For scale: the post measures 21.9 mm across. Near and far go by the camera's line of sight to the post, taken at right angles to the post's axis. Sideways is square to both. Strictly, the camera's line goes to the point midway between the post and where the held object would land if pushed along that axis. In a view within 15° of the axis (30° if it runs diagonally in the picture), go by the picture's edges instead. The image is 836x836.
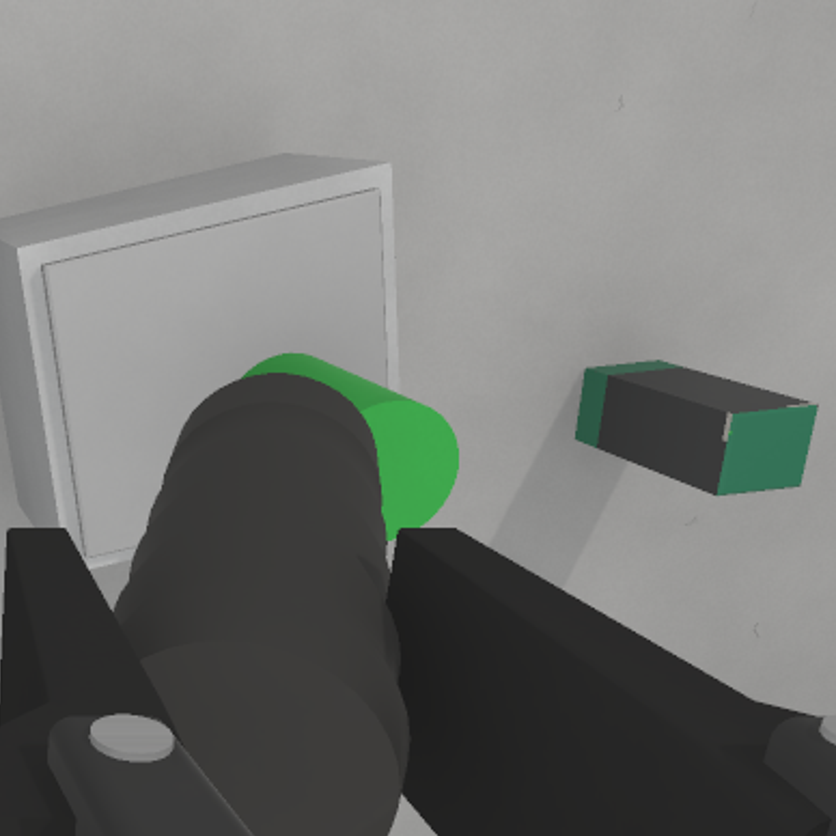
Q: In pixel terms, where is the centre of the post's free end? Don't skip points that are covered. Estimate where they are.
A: (386, 473)
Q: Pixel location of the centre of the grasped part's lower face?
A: (272, 466)
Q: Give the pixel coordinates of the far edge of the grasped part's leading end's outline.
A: (349, 525)
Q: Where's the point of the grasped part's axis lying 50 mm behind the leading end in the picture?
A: (252, 618)
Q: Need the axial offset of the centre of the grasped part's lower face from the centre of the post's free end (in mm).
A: 5.8 mm
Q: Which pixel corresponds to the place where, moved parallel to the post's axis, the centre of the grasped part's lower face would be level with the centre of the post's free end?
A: (255, 454)
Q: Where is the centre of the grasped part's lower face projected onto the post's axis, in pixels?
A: (408, 485)
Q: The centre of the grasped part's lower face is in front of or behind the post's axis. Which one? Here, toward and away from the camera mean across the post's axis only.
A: In front
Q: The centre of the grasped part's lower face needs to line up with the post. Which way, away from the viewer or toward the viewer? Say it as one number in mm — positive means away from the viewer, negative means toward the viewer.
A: 19.3
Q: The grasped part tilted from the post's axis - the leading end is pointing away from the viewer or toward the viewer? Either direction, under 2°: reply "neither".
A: Away
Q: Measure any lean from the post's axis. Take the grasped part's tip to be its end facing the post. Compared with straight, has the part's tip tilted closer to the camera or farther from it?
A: Farther from the camera.
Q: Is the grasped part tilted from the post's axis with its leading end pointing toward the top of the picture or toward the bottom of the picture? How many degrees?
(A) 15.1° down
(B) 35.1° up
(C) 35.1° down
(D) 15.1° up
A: D
